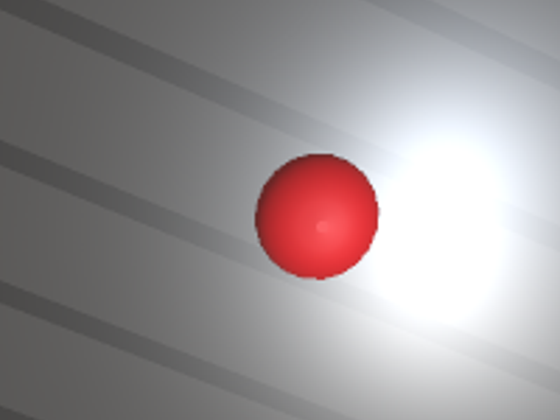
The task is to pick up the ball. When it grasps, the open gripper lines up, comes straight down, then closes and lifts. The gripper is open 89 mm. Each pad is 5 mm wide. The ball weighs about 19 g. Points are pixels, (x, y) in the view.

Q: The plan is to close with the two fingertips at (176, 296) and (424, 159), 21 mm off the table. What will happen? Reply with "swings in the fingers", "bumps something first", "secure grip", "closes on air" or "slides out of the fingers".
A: secure grip
